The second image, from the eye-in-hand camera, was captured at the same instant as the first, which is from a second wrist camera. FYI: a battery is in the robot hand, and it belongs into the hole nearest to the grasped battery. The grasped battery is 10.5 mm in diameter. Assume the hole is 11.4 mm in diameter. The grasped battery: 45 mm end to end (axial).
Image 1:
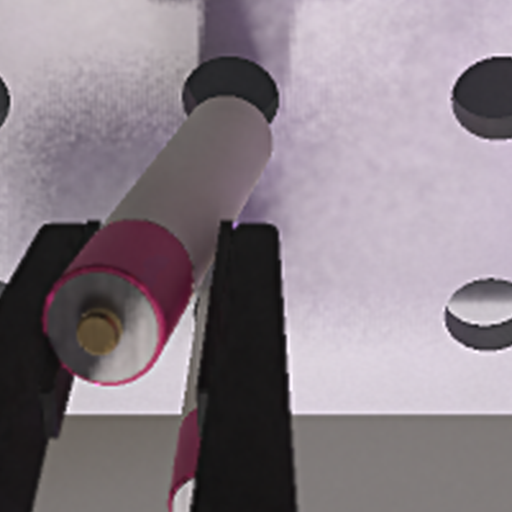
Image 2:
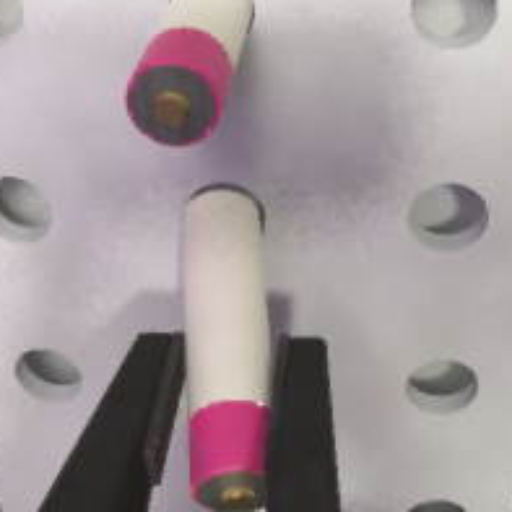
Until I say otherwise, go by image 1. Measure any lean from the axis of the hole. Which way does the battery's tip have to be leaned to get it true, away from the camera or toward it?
Toward
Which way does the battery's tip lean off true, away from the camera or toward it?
Away
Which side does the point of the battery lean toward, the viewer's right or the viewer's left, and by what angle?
The viewer's right, 11°
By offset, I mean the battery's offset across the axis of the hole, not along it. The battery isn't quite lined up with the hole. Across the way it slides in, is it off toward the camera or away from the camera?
away
